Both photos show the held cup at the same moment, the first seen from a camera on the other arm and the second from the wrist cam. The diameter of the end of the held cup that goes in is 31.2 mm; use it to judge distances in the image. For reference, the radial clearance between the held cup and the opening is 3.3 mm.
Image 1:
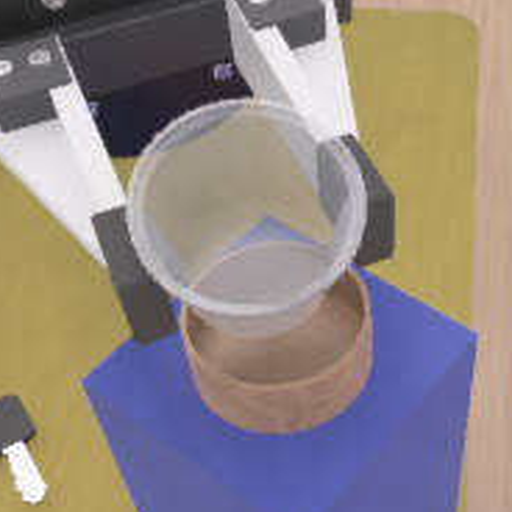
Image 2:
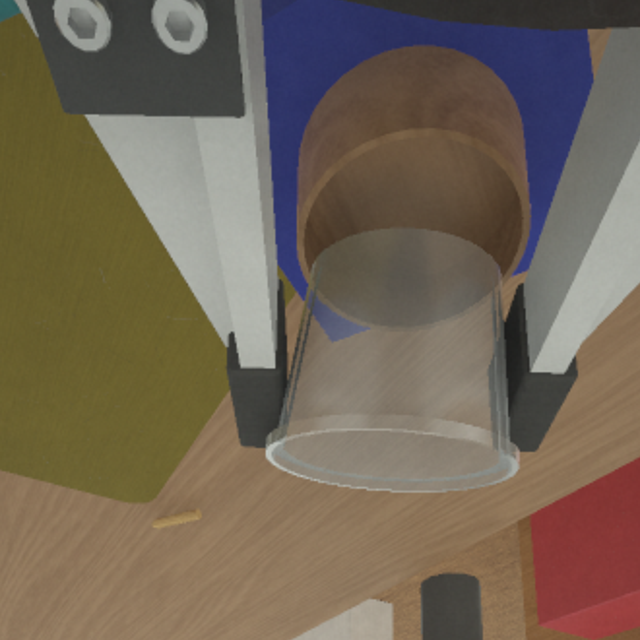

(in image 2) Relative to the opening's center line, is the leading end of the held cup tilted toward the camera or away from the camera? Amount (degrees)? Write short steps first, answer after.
If it were straight, the held cup would be seen about 45° from end-on
It's seen about 64° from end-on
Its back end leans 64 - 45 = 19° away from the camera, so its leading end points toward the camera
So: Toward, 19°
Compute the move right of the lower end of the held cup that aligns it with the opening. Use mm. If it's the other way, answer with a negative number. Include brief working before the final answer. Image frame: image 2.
Leading end at (404, 283), opening at (411, 246)
Gap along the axis ≈ 11.7 mm
Pushed straight in, it lands at (403, 226)
Its miss has a component of 7.6 px left
Scale that way ≈ 5.87 px/mm
Offset = 7.6 / 5.87 = 1.3 mm
So: 1.3
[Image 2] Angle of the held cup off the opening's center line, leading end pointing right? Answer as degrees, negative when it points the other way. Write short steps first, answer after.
Leading end at (404, 283)
20 mm back along its center line: (394, 406)
If it were straight, that would be at (407, 386)
The difference has a component of 13.9 px left
At about 6.2 px/mm, that's 13.9 / 6.2 = 2.2 mm
Its back end leans asin(2.2 / 20) = 6° that way, so its leading end points right
So: 6
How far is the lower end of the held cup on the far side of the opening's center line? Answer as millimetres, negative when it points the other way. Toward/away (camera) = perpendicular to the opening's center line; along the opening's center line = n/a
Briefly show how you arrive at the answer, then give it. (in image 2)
Image 2: leading end at (404, 283), opening at (411, 246)
Image 1: leading end at (254, 265), opening at (275, 311)
Let g be the gap along the axis, d the offset away from image 2's camera, and s the offset to the right in image 2
s ≈ -1.3 mm
In image 2 it looks 5.1 mm out along the axis: 0.69 g + 0.73 d = 5.1
In image 1 it looks 9.8 mm out along the axis: 0.62 g - 0.72 d + 0.31 s = 9.8
Solving: g = 11.7 mm, d = -4.1 mm
So: -4.1
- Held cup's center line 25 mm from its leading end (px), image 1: (248, 213)
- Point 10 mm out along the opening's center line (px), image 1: (270, 280)
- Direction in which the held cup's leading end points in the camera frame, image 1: [-0.05, 0.34, 0.94]
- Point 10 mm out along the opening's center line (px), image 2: (412, 293)
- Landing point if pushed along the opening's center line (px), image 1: (260, 301)
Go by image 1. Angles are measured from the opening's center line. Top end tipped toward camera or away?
toward
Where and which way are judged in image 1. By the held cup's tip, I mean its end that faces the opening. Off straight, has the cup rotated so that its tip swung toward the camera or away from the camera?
Away from the camera
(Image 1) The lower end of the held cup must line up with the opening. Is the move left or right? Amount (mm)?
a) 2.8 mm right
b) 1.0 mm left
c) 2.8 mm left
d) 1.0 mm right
a
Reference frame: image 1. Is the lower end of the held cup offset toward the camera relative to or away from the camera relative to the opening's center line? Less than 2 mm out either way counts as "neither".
Away
